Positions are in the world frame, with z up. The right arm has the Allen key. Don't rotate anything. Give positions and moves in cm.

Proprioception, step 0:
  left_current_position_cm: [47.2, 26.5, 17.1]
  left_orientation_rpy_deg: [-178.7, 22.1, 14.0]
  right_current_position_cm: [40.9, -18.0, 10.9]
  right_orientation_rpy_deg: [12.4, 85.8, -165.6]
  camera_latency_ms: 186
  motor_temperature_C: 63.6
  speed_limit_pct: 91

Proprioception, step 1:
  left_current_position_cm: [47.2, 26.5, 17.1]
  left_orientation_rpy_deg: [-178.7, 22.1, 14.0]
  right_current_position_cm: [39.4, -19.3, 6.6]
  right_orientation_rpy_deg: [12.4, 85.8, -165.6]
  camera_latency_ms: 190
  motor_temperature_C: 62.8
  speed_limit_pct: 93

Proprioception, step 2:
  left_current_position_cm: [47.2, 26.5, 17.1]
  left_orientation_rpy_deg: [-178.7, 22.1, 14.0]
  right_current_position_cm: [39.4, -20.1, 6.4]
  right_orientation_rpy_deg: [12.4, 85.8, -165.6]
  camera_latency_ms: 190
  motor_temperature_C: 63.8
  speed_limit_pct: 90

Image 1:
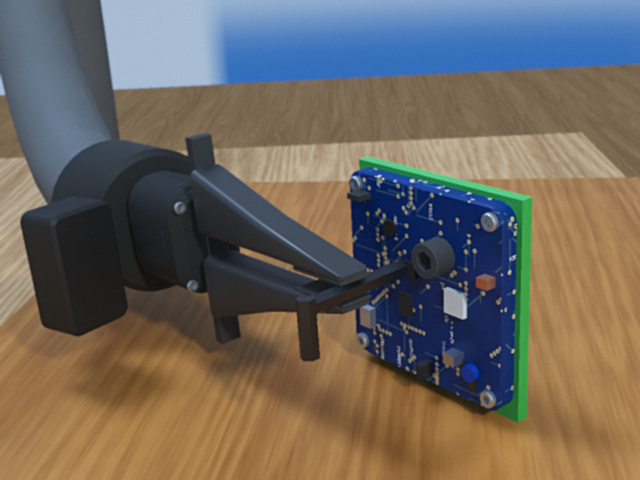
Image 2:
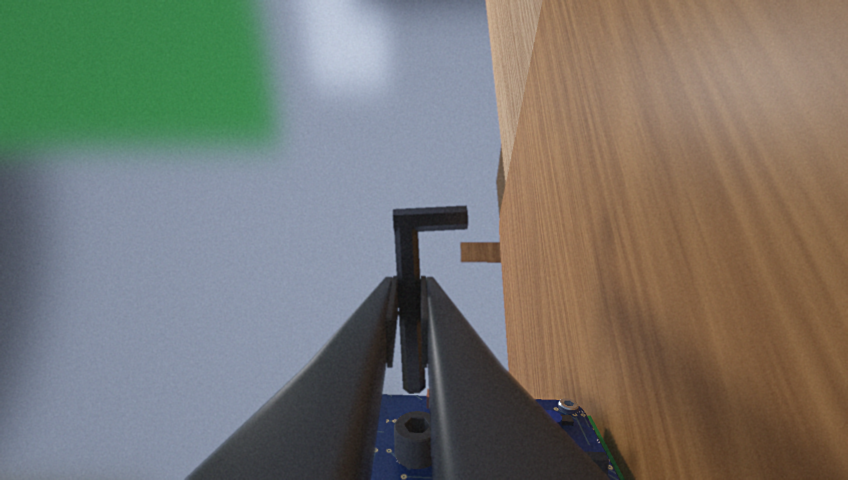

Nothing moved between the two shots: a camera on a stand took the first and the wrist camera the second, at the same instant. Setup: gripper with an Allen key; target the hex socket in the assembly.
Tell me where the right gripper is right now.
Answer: [39.4, -20.1, 6.4]
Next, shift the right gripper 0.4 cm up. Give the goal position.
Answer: [39.4, -20.1, 6.8]
